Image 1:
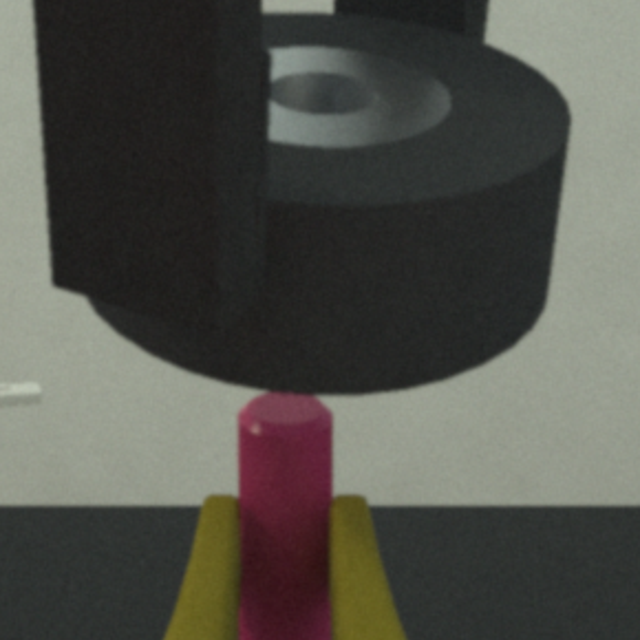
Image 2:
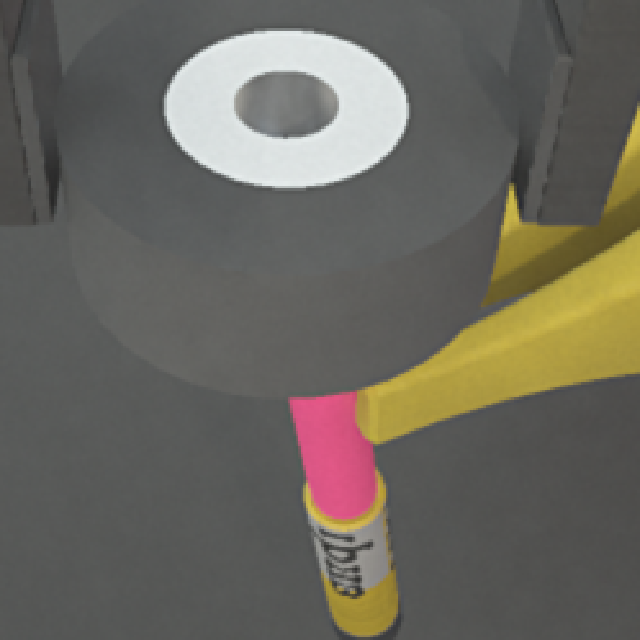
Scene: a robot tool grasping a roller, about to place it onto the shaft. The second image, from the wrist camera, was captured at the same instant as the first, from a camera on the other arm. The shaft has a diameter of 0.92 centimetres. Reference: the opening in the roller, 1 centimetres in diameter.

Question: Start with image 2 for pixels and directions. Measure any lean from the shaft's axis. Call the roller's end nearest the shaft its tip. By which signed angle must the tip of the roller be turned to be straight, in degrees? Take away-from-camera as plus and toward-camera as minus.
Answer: +5°
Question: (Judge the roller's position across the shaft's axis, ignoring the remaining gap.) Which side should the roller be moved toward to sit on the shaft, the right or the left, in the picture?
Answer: right
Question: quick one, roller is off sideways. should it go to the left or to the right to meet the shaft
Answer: to the right
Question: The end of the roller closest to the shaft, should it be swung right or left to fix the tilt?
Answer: It should be swung right.
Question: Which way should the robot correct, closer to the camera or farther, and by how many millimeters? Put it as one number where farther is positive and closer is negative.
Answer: -2 mm
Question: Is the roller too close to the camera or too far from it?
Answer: Too far
